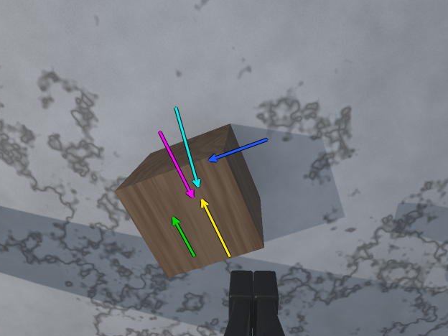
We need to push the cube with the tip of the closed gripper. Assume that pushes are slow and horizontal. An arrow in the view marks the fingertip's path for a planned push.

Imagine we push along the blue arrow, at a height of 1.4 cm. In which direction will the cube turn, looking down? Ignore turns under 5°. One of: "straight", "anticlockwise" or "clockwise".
anticlockwise
